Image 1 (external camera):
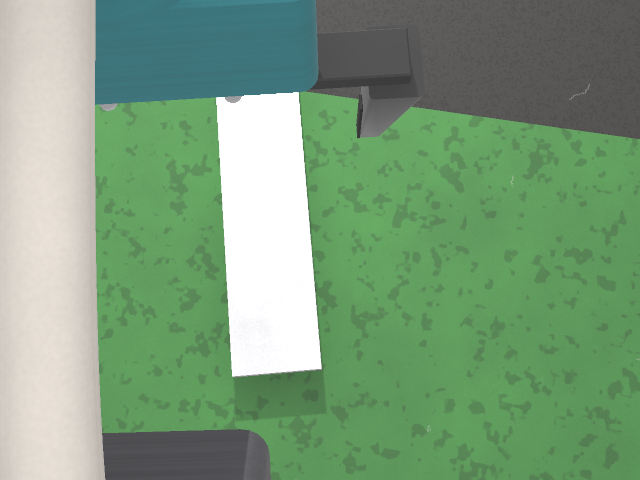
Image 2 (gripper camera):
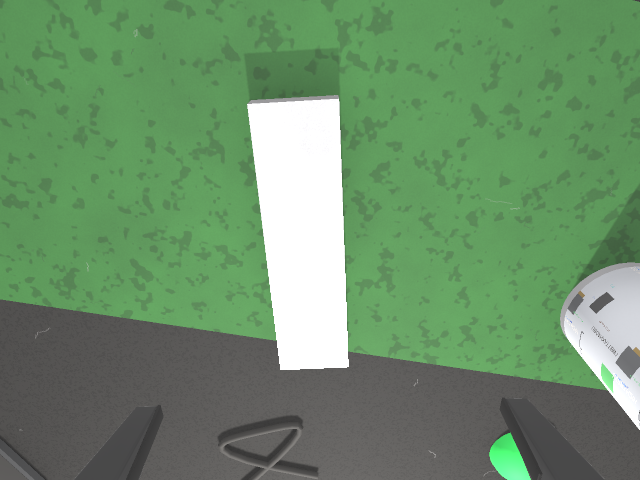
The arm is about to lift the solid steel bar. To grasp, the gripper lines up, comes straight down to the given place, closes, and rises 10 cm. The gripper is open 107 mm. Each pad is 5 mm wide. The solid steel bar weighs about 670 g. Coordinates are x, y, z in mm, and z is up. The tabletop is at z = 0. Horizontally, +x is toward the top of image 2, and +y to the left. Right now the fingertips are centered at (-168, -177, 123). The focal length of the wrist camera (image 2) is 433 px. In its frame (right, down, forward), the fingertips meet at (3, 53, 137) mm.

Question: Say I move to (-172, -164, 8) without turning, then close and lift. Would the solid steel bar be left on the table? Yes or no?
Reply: No

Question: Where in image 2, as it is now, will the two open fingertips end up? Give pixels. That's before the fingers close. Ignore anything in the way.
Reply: (208, 253) and (399, 248)

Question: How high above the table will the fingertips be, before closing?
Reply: 8 mm

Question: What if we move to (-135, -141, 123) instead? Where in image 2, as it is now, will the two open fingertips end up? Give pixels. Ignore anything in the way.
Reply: (20, 328) and (395, 319)

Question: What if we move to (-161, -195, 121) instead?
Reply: (217, 392) and (559, 384)
